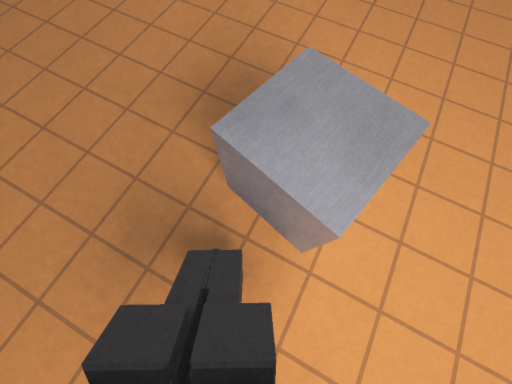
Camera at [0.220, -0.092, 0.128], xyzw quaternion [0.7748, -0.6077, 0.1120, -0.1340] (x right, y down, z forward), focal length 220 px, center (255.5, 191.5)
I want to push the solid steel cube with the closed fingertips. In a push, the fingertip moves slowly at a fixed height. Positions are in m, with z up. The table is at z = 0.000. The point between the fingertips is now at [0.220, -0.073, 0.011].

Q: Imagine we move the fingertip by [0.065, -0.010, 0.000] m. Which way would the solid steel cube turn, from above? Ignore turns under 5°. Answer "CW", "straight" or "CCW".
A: CW

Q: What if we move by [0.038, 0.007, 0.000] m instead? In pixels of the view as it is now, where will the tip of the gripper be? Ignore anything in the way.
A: [224, 191]

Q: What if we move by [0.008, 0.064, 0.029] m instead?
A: [64, 202]

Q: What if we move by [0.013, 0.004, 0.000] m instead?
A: [217, 235]

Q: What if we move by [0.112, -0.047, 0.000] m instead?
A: [335, 107]
